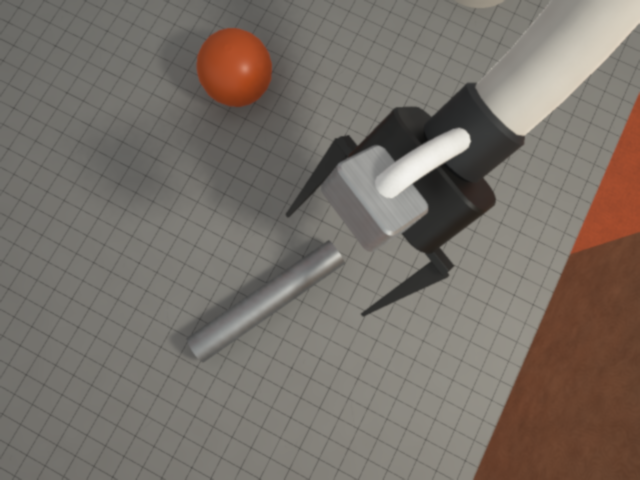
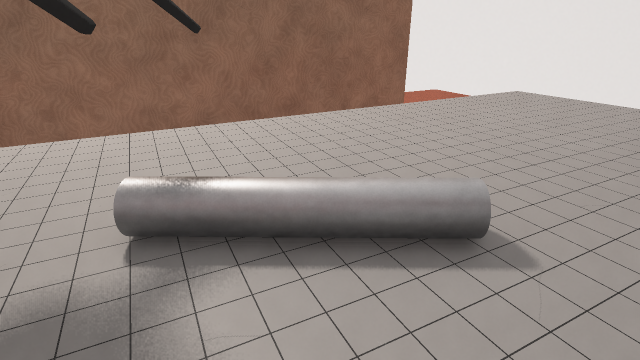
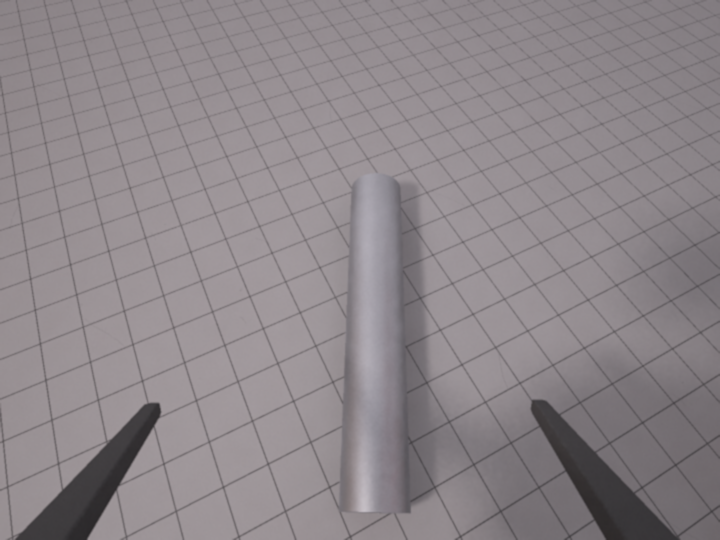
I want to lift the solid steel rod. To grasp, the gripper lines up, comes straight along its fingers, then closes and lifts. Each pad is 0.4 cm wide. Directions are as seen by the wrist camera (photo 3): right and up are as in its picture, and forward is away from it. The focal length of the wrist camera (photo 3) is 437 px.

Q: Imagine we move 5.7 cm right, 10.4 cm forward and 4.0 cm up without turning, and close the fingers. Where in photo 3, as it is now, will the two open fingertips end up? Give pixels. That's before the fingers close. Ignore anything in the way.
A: [374, 258] and [563, 258]

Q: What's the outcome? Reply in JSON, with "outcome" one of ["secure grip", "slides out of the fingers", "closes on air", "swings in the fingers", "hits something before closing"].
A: {"outcome": "hits something before closing"}

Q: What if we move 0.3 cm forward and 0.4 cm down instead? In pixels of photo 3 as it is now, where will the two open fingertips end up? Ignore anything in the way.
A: [166, 418] and [526, 415]

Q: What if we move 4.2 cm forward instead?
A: [216, 369] and [483, 367]
